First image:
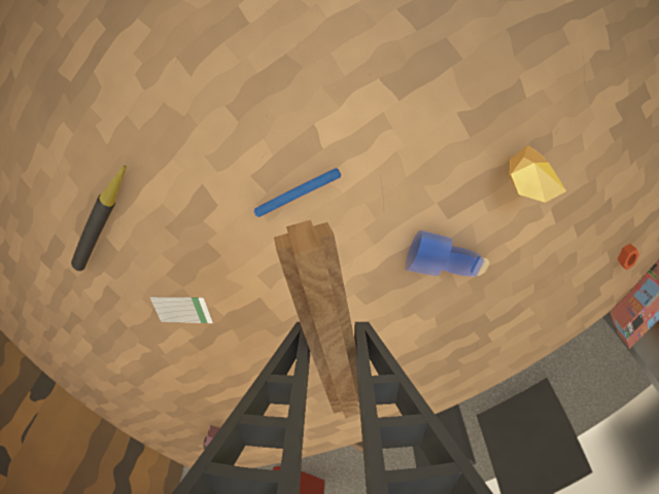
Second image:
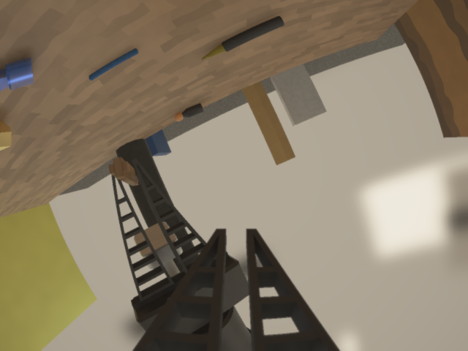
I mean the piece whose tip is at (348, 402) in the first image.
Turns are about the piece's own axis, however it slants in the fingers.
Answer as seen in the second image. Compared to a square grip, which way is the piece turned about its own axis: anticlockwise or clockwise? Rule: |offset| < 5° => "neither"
Clockwise
